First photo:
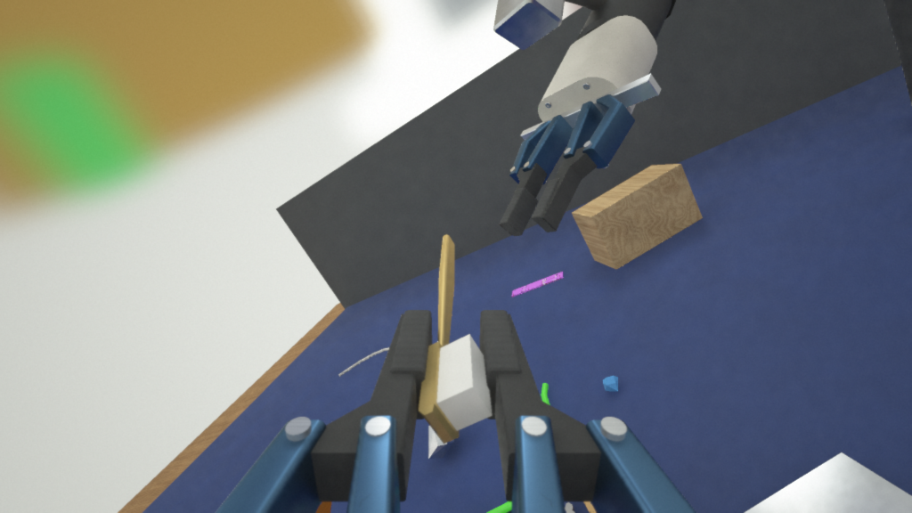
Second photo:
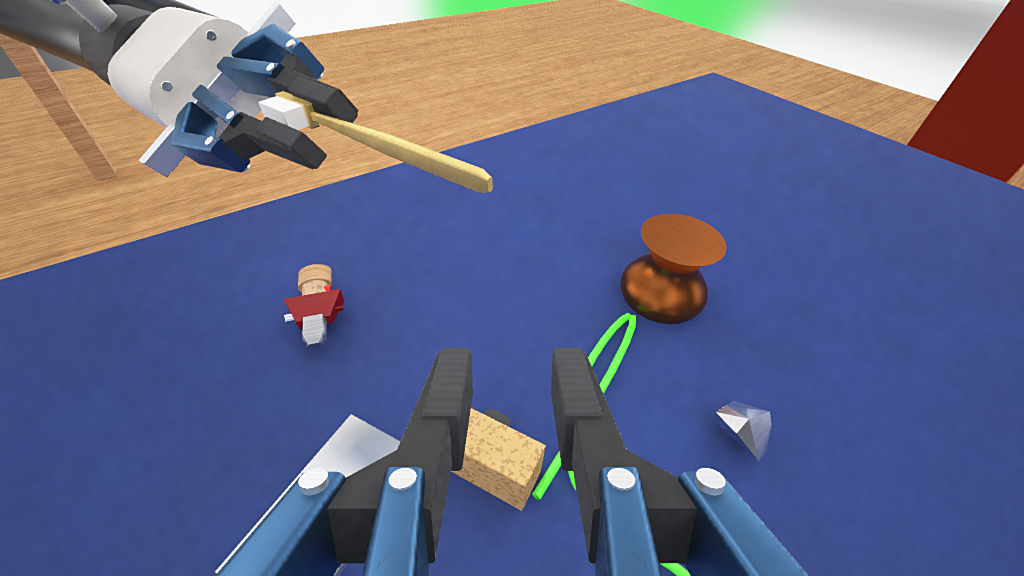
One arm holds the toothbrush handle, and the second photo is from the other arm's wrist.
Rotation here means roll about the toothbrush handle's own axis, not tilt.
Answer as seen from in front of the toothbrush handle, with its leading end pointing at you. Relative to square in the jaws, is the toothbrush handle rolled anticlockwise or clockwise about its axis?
clockwise
